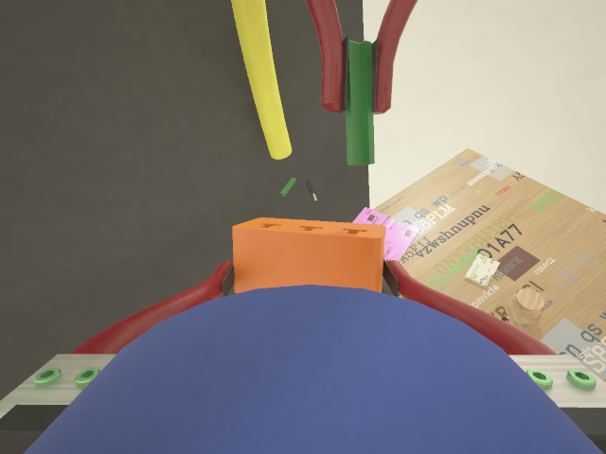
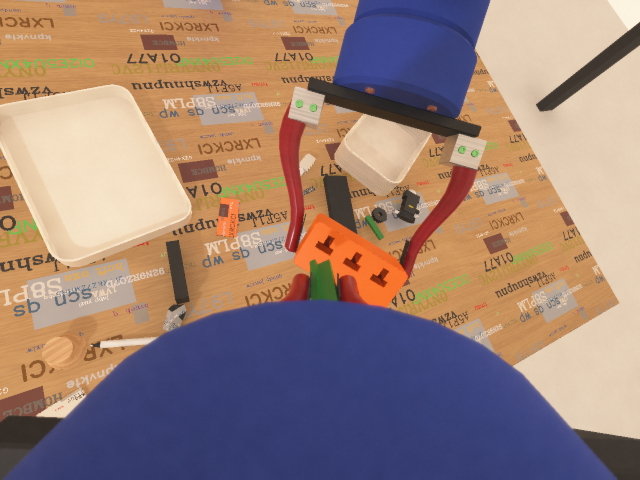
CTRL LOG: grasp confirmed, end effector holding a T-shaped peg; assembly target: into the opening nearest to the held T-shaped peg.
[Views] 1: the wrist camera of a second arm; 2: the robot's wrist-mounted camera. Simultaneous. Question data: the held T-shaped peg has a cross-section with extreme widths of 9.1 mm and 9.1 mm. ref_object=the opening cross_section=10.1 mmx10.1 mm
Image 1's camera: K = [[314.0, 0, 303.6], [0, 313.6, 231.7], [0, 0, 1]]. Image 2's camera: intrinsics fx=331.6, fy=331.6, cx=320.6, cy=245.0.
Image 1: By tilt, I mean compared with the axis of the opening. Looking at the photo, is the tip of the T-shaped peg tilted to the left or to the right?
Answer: To the right.

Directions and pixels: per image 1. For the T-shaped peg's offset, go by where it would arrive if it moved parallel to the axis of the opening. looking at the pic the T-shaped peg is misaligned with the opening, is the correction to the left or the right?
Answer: to the left

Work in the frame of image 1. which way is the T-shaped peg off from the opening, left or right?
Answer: right

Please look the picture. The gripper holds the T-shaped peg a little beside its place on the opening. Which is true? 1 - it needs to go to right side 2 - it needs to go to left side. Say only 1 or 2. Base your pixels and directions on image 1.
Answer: 2

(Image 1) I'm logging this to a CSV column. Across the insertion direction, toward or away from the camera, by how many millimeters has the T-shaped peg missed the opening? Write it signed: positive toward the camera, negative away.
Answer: -4.5

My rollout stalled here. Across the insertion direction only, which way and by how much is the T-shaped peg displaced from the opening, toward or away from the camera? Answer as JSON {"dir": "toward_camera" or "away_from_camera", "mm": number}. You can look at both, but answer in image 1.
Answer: {"dir": "away_from_camera", "mm": 4.5}

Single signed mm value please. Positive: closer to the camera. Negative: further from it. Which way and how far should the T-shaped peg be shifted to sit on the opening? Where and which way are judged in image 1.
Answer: 4.5
